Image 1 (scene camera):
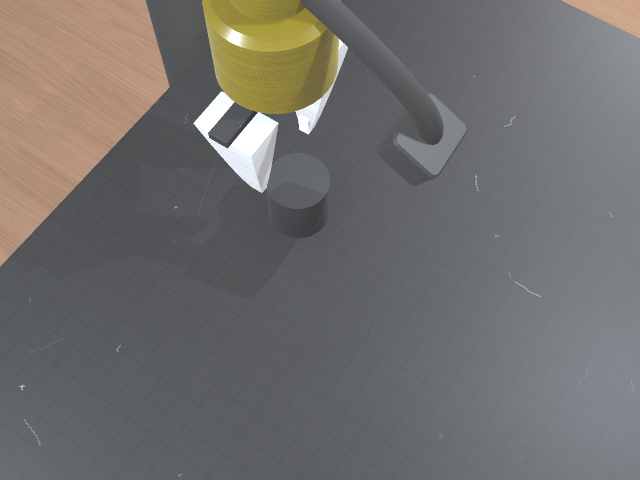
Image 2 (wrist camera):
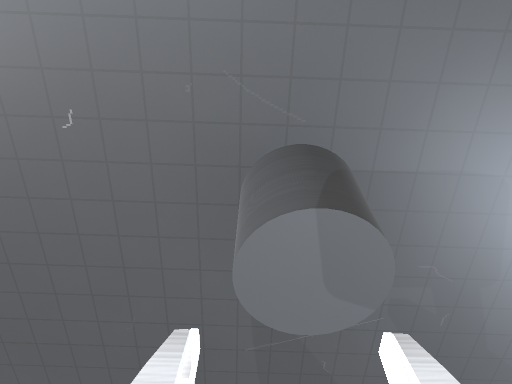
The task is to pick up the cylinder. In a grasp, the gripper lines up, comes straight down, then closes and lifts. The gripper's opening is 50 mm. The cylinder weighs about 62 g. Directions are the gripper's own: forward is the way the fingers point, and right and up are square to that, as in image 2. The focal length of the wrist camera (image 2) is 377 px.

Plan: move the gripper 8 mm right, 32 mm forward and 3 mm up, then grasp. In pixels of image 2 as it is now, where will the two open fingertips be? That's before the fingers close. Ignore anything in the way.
(234, 257) and (377, 259)

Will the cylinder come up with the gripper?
Yes.

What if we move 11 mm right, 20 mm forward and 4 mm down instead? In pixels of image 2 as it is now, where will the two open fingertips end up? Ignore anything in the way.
(241, 298) and (394, 301)

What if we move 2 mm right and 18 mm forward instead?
(214, 293) and (371, 296)

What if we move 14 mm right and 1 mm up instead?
(250, 336) and (431, 340)
